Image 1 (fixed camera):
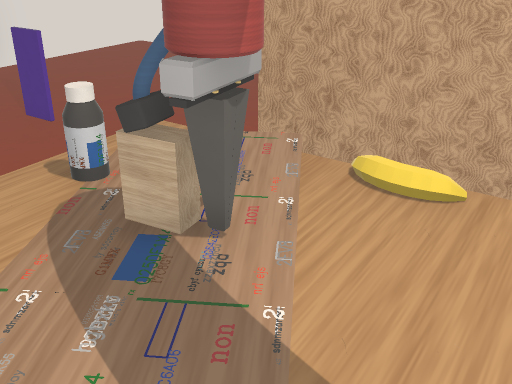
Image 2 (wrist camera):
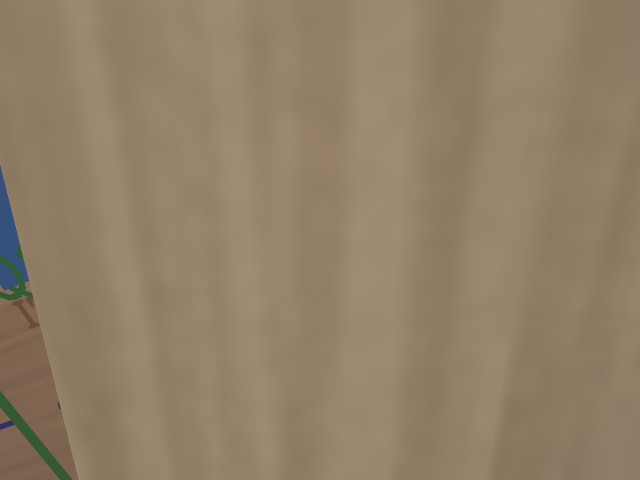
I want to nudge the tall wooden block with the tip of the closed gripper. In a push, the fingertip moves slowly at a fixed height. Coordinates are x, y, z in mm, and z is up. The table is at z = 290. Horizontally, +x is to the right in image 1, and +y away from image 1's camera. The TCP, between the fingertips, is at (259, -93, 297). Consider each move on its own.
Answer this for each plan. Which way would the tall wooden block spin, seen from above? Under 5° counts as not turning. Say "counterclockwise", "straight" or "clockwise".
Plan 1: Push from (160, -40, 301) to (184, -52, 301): straight
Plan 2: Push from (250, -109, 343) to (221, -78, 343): straight
